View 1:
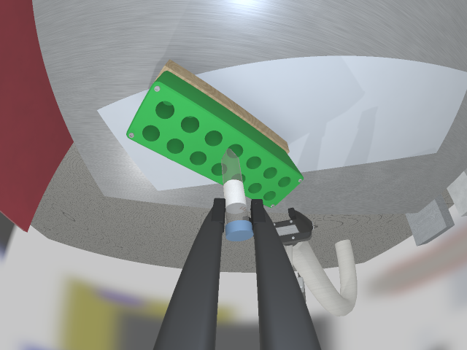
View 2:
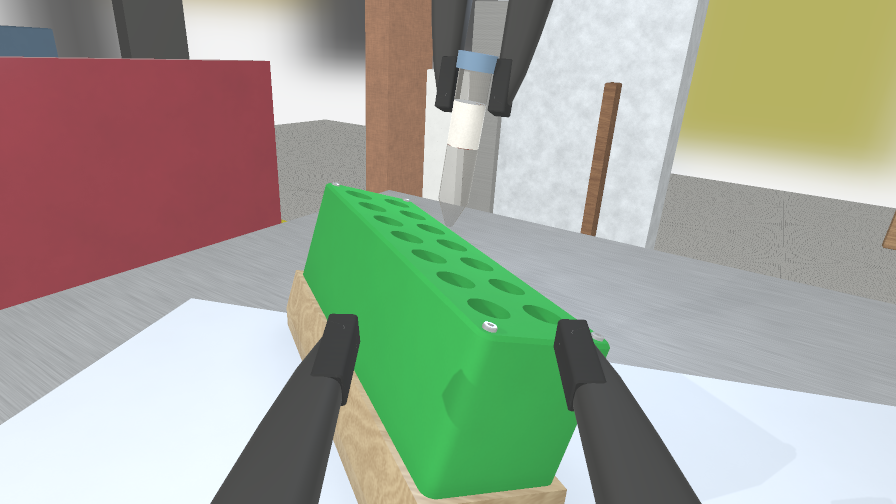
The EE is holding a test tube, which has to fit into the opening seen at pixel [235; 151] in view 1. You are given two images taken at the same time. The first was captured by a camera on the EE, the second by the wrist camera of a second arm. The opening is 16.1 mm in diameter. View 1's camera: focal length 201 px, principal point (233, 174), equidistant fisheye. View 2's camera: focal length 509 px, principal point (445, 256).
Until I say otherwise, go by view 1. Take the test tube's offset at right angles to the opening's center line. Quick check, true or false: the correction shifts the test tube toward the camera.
False
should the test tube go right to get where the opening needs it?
yes
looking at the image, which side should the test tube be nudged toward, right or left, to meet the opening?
right
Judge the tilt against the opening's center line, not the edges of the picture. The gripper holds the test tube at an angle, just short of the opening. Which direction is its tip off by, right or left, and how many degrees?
Right, 7.0 degrees
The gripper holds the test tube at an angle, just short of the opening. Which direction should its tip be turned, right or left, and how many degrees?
Left, 7.0 degrees
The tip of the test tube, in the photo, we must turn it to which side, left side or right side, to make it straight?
left
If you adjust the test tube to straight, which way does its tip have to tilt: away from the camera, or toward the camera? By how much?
Away from the camera, 9.4 degrees
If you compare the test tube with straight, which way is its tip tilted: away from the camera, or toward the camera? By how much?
Toward the camera, 9.4 degrees
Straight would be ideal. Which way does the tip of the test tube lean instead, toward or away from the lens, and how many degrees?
Toward the lens, 9.4°
